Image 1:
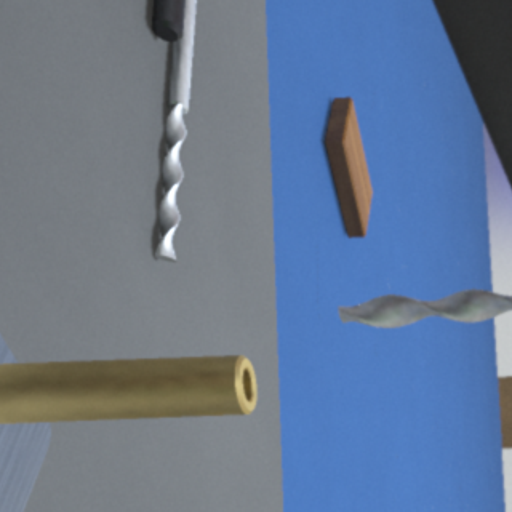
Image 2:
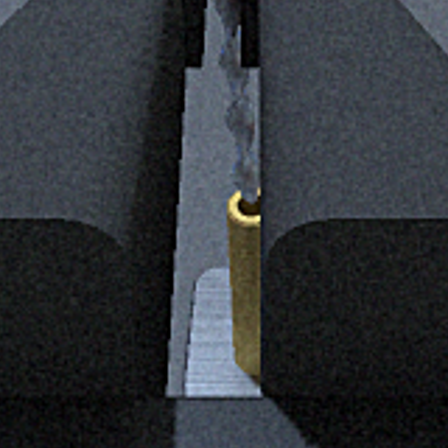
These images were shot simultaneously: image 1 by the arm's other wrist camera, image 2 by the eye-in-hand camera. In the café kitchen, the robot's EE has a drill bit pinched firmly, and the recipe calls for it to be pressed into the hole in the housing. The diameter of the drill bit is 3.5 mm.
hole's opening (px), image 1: (248, 384)
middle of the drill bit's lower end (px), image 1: (341, 314)
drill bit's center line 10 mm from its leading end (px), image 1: (436, 308)
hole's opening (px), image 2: (251, 204)
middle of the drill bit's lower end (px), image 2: (247, 193)
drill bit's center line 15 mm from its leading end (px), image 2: (237, 98)
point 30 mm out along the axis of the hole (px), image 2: (245, 25)
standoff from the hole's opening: 12.5 mm
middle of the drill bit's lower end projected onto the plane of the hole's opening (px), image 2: (249, 265)
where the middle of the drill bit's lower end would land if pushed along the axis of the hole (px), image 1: (222, 318)

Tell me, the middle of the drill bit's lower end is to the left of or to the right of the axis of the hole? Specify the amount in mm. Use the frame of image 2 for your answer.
left, 0.5 mm

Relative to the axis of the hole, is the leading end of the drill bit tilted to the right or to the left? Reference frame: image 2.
right

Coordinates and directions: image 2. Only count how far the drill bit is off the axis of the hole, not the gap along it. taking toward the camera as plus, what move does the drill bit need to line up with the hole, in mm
-9.6 mm

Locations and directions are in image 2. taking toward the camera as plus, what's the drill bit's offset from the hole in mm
+9.6 mm

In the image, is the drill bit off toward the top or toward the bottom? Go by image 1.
Top
